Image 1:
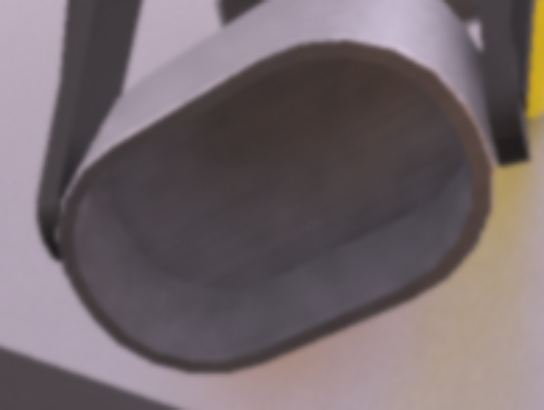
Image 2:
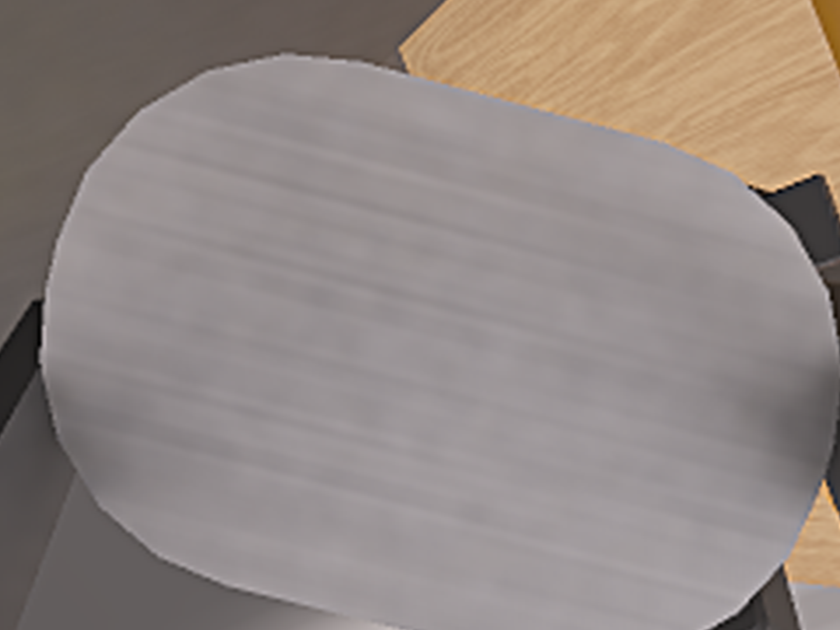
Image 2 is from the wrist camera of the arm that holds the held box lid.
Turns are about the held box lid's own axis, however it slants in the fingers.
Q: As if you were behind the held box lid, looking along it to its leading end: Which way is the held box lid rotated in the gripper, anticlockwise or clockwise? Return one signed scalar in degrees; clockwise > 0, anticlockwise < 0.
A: 16.0
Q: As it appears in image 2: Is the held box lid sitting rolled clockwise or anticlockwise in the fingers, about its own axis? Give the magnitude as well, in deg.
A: Clockwise, 16.0 degrees
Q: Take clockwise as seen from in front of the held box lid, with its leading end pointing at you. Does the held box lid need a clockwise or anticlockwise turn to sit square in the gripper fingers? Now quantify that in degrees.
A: Clockwise, 16.0 degrees
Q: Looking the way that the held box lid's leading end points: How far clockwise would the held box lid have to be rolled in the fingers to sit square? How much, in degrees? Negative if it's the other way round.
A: -16.0
